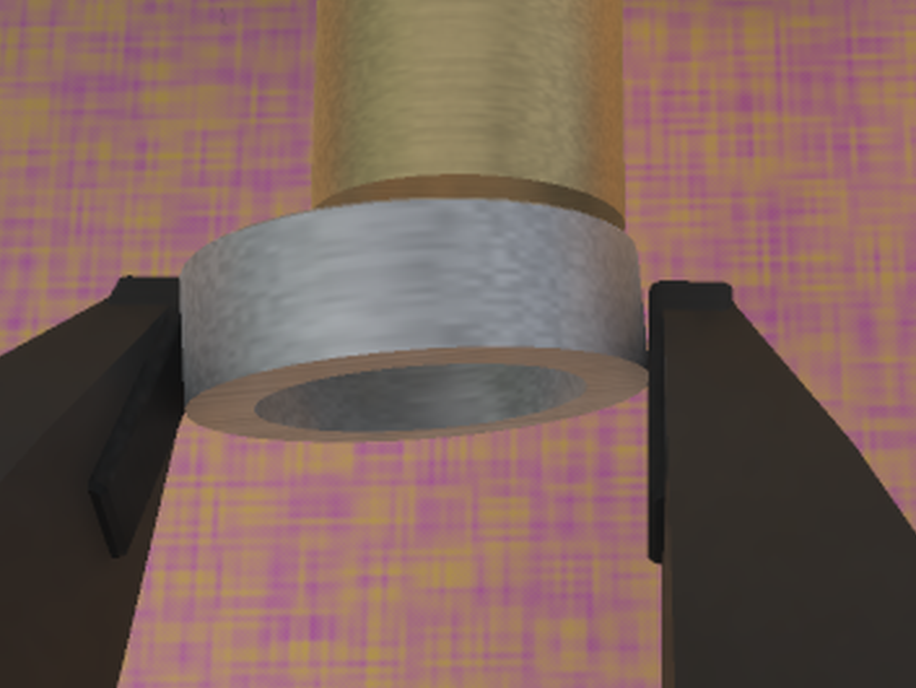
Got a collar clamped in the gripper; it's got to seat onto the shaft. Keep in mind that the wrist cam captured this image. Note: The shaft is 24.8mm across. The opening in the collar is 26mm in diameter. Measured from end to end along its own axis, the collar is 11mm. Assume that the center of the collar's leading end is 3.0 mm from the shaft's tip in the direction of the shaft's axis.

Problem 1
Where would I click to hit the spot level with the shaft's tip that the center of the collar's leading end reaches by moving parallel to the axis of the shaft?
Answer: [415, 235]

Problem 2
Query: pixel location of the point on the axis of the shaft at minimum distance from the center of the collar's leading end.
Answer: [469, 264]

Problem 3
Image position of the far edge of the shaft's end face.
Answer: [466, 270]

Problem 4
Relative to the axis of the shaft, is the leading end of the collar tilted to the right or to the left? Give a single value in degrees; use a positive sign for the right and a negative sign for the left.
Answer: -5

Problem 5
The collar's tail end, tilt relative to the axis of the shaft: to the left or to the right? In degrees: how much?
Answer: 5° right

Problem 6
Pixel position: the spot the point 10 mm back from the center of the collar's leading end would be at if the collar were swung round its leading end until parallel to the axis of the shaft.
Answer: [412, 394]

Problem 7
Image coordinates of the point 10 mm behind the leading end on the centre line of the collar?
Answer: [423, 393]

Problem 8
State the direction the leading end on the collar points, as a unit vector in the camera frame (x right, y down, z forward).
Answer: [-0.10, -0.98, 0.19]

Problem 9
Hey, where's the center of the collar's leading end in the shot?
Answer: [414, 271]

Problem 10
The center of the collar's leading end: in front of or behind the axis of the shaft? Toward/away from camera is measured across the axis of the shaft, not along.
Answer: Behind

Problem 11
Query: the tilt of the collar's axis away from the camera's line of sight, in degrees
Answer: 74

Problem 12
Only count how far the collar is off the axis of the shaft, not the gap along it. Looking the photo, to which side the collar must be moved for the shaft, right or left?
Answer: Right

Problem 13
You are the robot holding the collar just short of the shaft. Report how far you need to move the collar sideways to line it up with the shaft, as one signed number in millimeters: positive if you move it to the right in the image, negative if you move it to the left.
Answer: +4 mm

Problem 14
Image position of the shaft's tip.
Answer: [469, 227]
